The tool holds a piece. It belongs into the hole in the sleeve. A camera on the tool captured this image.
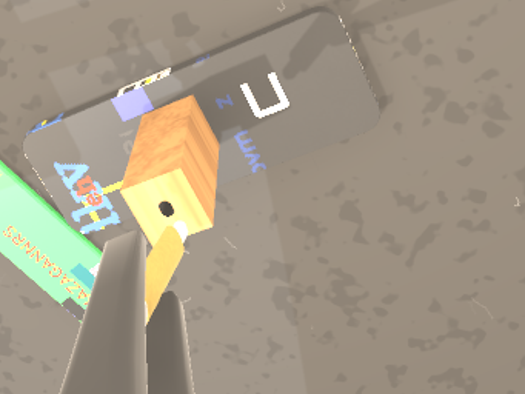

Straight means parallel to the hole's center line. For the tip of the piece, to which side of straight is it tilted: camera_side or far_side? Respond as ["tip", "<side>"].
["tip", "far_side"]
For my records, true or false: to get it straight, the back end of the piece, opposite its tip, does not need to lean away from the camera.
False
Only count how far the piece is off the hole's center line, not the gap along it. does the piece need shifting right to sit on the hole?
no
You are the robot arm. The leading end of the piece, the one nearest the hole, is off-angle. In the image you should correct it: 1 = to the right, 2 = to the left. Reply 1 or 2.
2
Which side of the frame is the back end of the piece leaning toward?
Left
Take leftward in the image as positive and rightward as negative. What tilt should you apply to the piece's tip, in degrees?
10°
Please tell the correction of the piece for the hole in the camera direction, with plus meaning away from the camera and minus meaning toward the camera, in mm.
+2.5 mm
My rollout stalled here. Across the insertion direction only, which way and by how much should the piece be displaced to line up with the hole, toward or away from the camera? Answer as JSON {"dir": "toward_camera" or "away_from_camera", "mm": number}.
{"dir": "away_from_camera", "mm": 2.5}
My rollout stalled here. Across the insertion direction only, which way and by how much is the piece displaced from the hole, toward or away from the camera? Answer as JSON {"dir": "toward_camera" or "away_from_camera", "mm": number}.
{"dir": "toward_camera", "mm": 2.5}
